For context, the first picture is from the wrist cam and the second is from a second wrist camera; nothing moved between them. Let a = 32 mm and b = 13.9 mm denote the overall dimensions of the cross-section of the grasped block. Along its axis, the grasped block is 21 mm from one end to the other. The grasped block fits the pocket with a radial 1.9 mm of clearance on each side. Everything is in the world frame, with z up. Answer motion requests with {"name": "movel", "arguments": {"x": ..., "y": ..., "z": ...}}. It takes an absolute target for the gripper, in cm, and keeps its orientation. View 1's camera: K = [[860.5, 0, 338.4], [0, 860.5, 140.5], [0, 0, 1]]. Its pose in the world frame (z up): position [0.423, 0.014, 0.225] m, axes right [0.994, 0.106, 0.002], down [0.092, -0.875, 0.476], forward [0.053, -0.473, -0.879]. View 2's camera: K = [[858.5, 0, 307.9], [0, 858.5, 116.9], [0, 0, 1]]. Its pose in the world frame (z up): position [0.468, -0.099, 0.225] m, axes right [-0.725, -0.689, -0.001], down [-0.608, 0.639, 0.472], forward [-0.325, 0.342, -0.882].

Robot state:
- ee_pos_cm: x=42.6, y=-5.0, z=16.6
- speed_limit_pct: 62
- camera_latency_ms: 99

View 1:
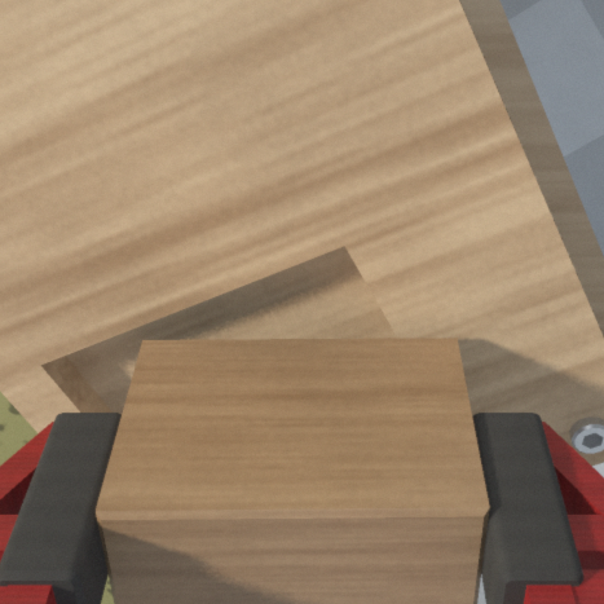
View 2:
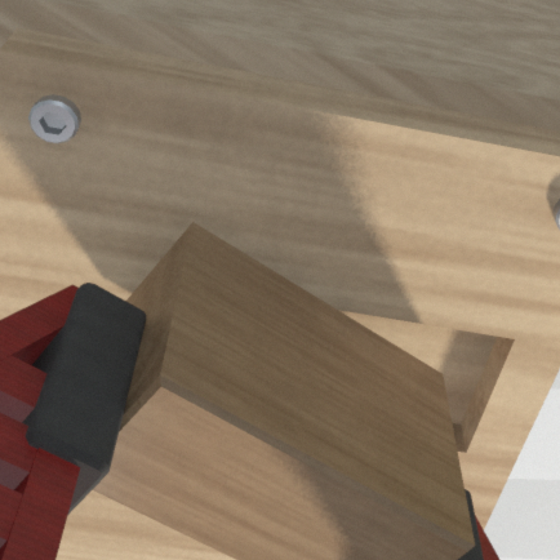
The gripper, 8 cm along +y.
{"name": "movel", "arguments": {"x": 42.6, "y": 3.0, "z": 16.6}}
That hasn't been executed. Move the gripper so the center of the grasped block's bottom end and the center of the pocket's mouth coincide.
{"name": "movel", "arguments": {"x": 41.8, "y": -4.9, "z": 16.5}}
